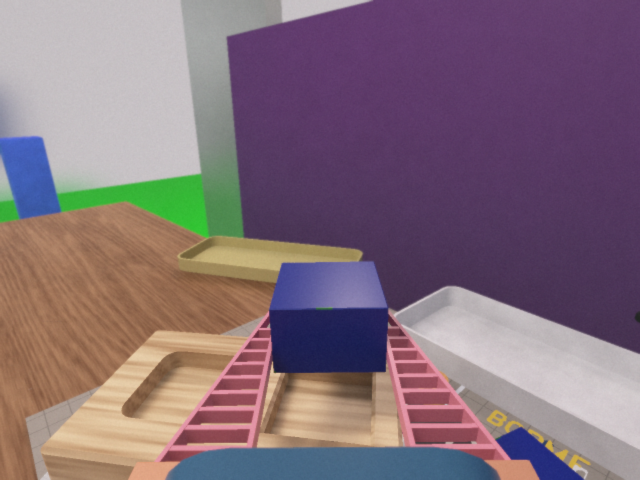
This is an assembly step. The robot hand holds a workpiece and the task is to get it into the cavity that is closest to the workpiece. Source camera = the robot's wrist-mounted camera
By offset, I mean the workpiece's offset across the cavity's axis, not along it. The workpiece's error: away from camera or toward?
Away from the camera.
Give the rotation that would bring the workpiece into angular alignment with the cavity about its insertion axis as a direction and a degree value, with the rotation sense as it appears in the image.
clockwise 8 deg
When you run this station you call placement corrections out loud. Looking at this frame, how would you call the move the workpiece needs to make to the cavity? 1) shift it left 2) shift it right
1
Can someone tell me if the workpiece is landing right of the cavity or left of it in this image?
It's landing right of it.
